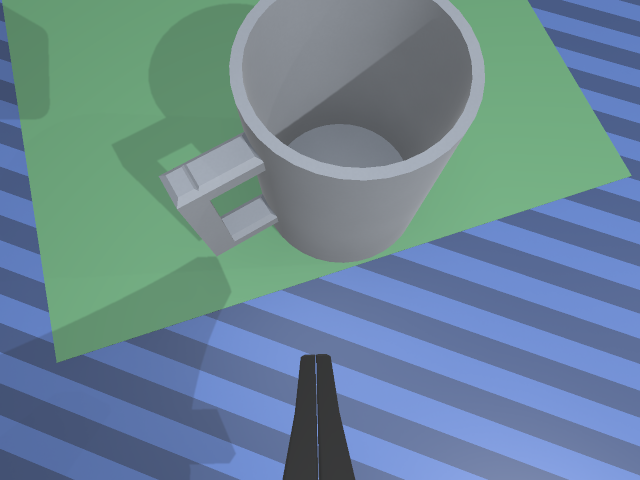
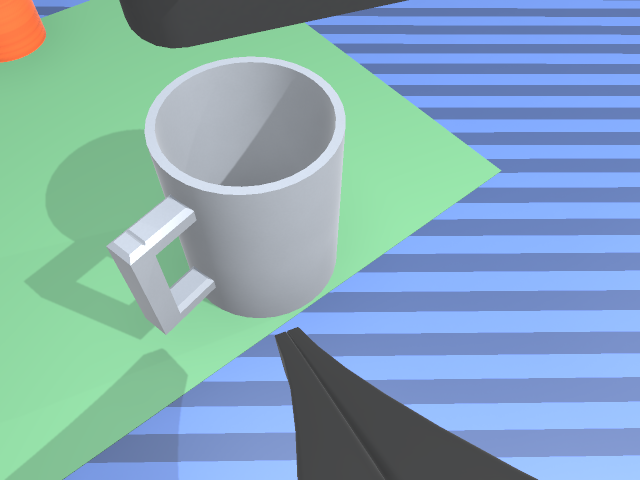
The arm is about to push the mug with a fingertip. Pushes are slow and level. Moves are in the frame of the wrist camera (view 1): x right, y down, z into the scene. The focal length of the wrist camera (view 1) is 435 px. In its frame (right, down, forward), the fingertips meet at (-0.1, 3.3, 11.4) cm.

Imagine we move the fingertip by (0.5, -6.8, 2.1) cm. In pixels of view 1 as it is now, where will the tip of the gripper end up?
(332, 129)

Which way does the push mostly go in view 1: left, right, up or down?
up

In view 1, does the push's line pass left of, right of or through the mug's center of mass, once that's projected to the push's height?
Through it

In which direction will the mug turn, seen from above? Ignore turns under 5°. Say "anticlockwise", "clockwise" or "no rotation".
no rotation

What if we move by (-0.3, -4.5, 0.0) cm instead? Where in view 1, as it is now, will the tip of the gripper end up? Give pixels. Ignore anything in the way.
(303, 196)

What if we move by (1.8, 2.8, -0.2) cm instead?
(387, 479)
